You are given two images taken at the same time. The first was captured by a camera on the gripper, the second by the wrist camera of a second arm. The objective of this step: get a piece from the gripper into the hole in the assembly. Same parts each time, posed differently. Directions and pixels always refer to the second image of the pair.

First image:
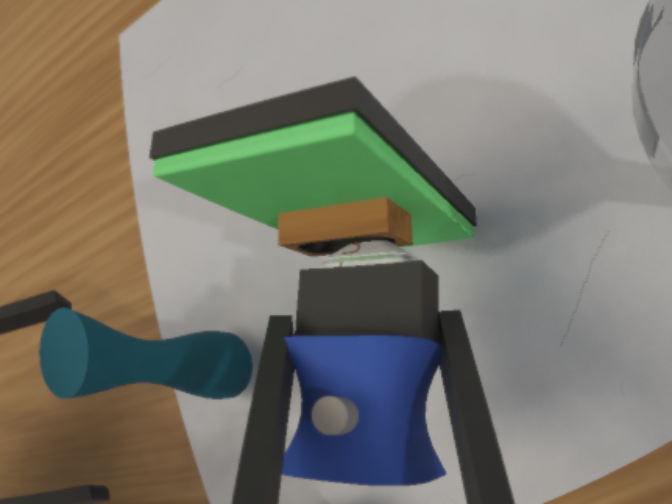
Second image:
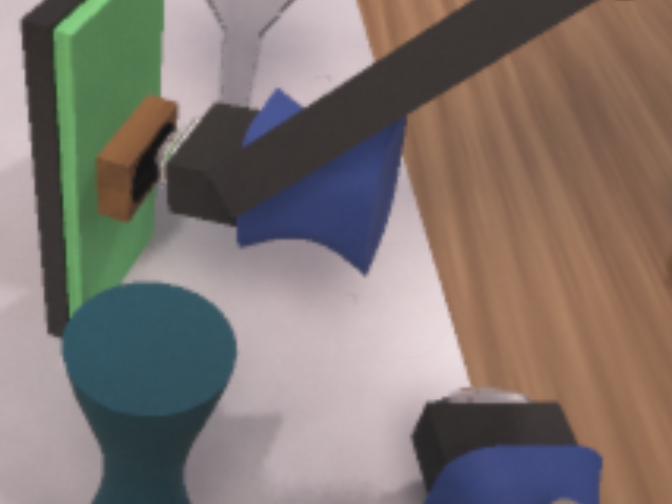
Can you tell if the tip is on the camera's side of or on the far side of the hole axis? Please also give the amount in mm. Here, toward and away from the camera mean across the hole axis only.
far side, 4.8 mm
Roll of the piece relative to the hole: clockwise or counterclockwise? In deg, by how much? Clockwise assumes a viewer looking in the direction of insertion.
clockwise, 2°
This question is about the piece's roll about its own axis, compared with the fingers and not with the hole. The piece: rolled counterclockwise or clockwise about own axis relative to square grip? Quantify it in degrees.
counterclockwise, 22°
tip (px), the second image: (166, 150)

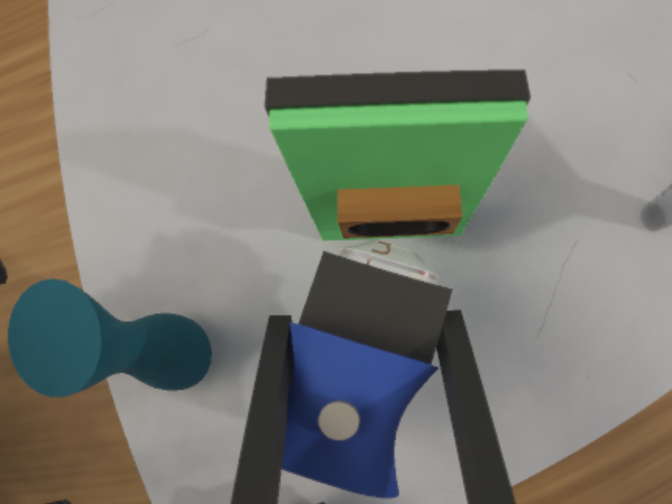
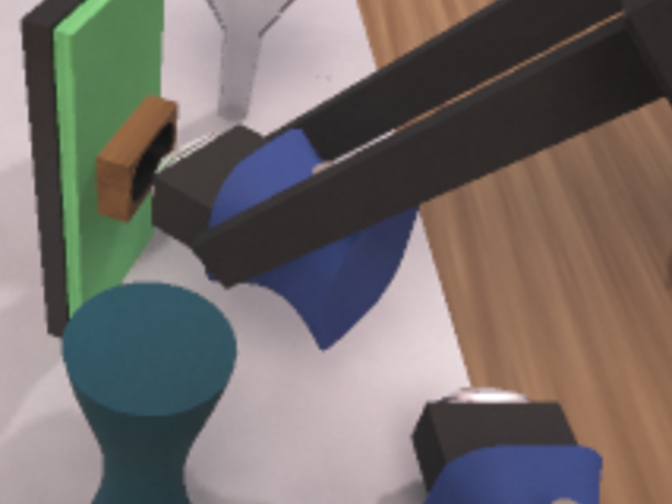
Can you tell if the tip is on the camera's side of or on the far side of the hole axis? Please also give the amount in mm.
camera's side, 2.8 mm
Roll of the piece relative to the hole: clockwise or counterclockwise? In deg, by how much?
clockwise, 2°
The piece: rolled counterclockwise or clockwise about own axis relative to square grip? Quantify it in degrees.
0°
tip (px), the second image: (173, 160)

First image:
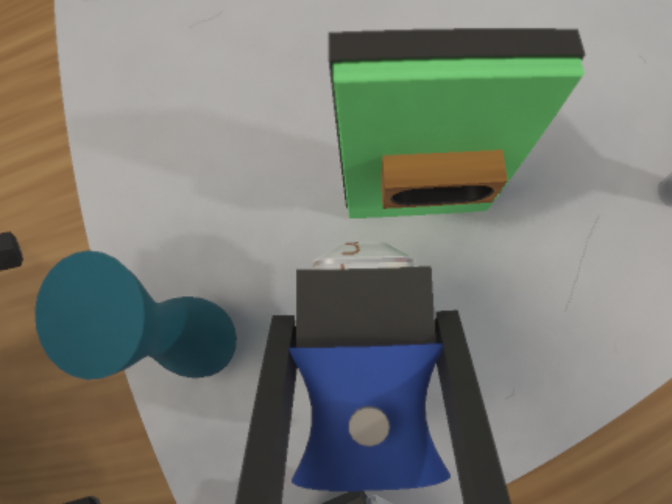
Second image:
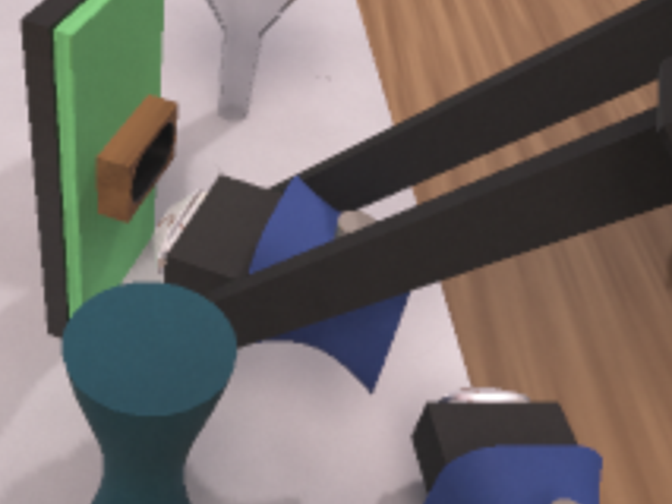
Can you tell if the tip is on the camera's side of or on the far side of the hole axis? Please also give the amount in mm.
camera's side, 13.6 mm
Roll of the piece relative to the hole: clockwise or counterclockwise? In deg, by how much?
0°
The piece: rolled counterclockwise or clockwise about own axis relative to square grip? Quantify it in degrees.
0°
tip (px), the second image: (163, 225)
